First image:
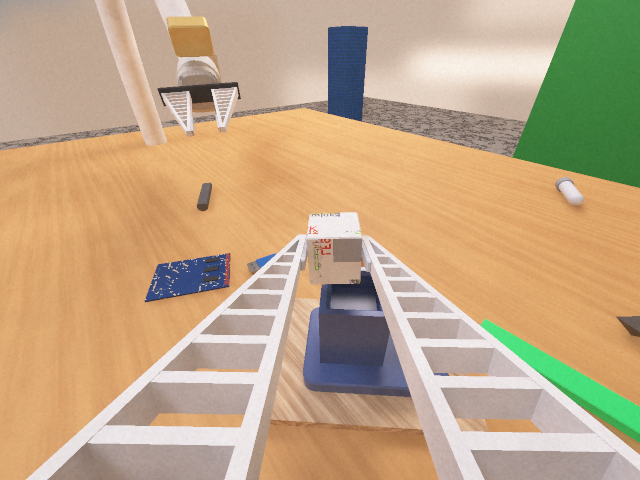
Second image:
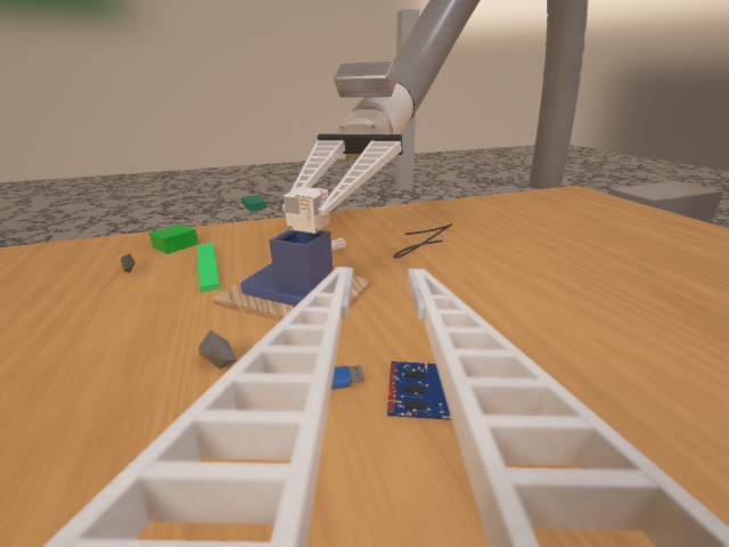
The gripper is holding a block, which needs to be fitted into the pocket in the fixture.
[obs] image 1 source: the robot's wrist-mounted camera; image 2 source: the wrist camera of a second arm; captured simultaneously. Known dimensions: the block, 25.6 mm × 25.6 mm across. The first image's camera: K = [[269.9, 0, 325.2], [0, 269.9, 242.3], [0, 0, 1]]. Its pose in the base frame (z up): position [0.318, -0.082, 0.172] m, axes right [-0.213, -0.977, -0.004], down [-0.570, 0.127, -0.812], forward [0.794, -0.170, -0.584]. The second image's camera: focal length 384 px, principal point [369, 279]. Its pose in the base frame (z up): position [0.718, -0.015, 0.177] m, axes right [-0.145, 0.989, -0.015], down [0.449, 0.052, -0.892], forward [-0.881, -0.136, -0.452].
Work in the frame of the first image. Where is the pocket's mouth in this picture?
[354, 288]
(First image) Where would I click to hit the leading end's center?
[334, 269]
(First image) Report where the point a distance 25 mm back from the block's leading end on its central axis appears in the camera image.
[333, 230]
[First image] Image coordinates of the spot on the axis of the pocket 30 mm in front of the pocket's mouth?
[358, 245]
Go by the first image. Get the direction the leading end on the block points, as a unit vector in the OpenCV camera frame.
[0.03, 0.84, 0.54]
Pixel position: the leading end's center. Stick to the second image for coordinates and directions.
[309, 226]
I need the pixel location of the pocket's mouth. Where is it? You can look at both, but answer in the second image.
[300, 235]
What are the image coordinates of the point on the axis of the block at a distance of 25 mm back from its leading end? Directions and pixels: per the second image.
[306, 196]
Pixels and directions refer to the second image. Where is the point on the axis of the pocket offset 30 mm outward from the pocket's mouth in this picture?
[297, 201]
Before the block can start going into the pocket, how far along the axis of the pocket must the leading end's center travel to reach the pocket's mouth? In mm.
11 mm
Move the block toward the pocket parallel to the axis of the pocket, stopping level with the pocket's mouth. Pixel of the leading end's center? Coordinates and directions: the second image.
[310, 238]
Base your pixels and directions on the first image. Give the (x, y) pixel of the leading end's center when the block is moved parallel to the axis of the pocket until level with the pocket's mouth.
[334, 283]
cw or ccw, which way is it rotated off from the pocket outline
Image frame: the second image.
ccw
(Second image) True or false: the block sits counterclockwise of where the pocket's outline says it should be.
True.
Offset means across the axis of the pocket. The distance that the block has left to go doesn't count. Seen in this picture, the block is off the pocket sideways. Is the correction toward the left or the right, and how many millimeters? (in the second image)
Toward the left, 8 mm
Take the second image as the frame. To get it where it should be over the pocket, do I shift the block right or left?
left
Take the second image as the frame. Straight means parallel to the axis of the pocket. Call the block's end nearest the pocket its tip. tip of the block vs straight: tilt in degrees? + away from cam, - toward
+3°
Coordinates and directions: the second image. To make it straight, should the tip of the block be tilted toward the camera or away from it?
The tip should be tilted 3° toward the camera.
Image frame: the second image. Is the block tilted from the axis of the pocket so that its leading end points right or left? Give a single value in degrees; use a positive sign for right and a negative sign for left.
0
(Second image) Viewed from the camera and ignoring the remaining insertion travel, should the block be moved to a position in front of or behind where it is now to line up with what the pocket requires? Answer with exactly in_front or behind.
behind
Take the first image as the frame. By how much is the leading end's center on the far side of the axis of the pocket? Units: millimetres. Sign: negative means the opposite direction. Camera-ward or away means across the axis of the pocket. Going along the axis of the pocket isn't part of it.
+3
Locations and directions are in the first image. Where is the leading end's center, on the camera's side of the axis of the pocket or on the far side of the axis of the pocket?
far side
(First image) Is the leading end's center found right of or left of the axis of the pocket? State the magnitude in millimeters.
left, 12 mm
